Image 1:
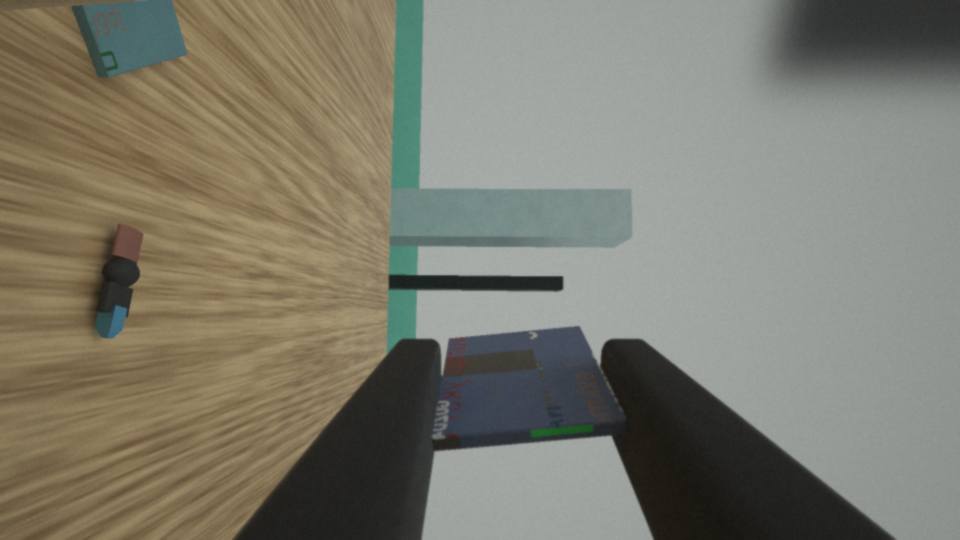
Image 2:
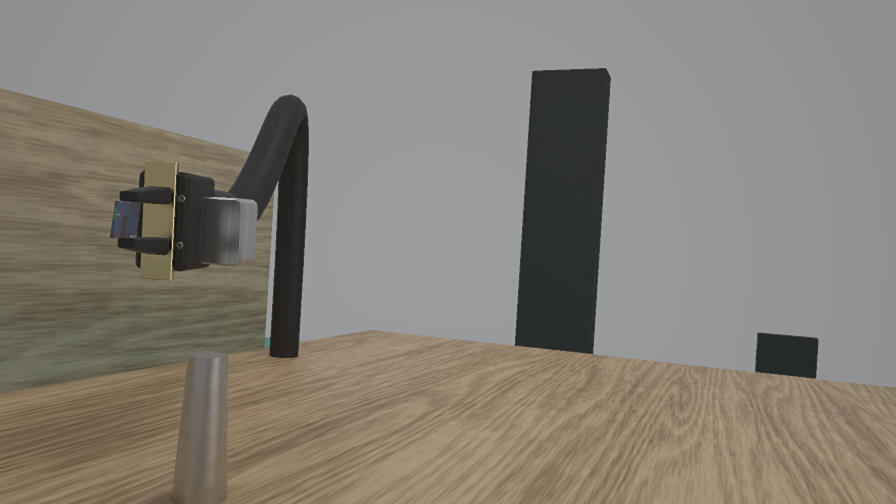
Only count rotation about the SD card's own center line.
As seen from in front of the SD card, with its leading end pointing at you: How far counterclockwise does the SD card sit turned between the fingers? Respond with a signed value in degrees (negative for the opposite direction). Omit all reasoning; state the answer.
-6
